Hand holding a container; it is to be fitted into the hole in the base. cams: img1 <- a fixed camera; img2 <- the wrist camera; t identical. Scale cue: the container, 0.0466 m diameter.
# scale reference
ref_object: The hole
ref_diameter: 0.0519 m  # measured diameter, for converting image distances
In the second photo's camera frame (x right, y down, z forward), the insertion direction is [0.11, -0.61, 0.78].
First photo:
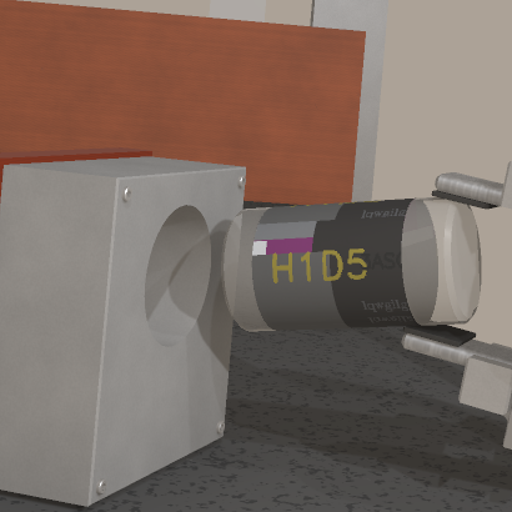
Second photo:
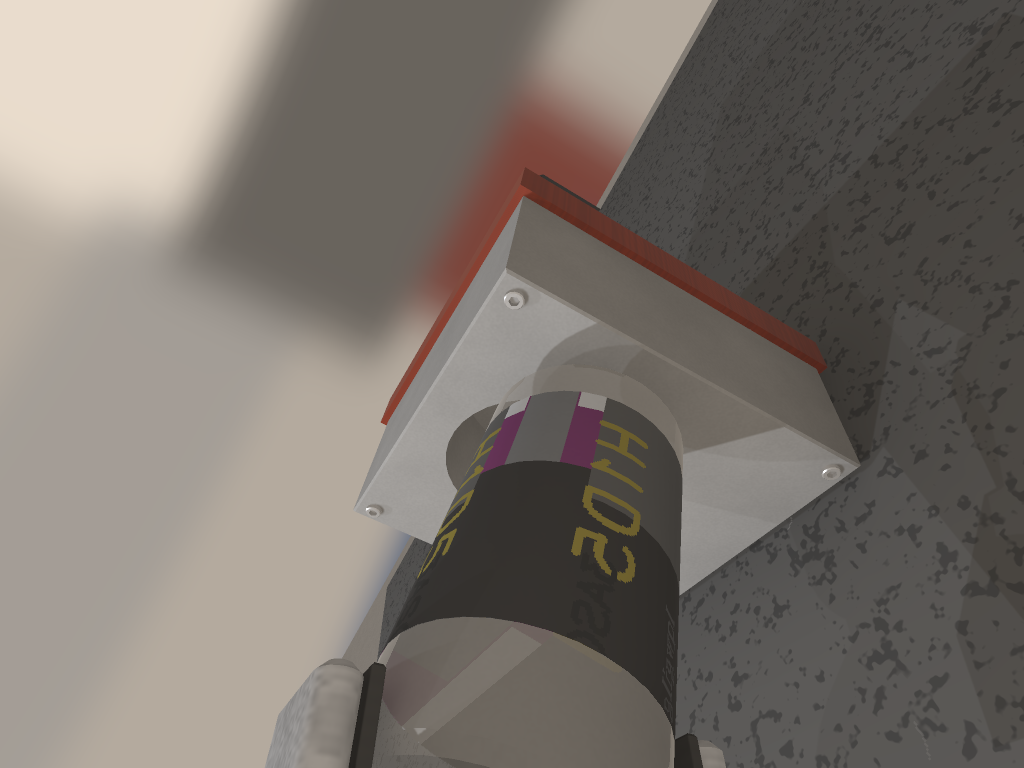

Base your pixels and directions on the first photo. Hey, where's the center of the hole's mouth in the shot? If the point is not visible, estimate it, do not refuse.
(179, 275)

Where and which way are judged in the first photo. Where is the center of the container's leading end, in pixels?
(244, 269)

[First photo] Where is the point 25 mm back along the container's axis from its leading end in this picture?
(305, 266)

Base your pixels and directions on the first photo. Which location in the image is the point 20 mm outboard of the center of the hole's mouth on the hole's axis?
(229, 282)

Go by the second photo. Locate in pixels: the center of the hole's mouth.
(534, 469)

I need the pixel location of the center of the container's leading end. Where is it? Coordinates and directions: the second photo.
(585, 442)

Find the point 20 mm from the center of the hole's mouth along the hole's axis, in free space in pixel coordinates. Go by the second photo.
(528, 524)

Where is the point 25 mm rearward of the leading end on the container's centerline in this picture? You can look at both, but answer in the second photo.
(568, 512)

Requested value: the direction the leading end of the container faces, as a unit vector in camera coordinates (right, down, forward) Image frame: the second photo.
[0.24, -0.53, 0.82]

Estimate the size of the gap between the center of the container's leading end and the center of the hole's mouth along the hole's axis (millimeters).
13

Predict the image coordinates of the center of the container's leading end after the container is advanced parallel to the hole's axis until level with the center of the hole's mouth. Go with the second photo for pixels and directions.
(586, 407)

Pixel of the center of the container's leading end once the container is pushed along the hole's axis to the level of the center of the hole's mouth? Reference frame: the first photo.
(213, 265)

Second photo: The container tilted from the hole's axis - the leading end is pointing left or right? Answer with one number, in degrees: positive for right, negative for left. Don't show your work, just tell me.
8

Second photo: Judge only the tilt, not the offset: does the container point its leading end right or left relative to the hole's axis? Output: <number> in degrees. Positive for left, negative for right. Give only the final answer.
-8

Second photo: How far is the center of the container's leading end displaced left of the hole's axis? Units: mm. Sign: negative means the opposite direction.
-13

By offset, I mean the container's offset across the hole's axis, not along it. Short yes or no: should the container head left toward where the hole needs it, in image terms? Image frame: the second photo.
Yes

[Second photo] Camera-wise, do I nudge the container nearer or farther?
farther

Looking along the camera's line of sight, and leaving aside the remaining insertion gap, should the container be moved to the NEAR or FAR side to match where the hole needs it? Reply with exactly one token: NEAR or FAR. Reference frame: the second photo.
FAR

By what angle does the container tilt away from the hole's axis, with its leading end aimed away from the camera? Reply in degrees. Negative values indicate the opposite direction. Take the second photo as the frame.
5

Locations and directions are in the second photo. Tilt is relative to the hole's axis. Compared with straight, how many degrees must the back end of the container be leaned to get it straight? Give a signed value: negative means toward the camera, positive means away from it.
+5°
